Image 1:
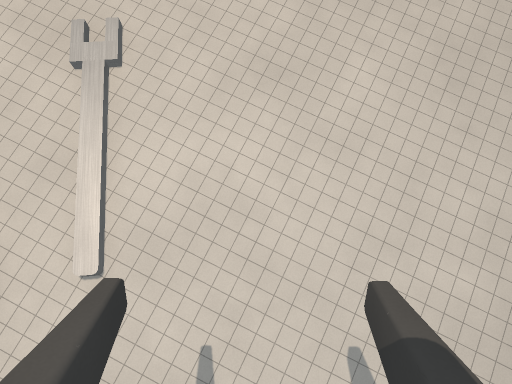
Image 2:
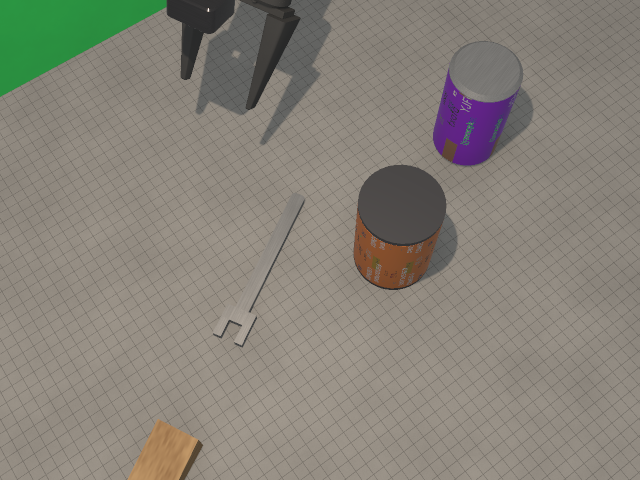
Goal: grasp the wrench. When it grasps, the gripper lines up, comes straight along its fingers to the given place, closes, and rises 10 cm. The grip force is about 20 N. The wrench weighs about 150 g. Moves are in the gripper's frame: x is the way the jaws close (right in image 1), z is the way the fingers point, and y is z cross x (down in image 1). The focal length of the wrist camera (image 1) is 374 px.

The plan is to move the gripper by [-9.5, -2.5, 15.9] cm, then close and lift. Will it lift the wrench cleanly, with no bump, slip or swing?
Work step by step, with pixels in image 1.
Open fingertips: [43, 87] and [147, 90]
Their height above the table: 0.5 cm
Way in: clear.
The fingers overlap it by 0.8 cm from their tips.
Width at the pads: 1.3 cm
Once gripped, the pads press on it head-on.
Weight: about 150 g
Center of mass: [93, 125]
The pads can hold that.
Answer: Yes.

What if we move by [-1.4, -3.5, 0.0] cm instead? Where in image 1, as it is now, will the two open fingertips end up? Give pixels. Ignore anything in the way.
[40, 164] and [325, 169]

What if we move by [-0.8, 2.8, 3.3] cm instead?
[141, 295] and [310, 297]
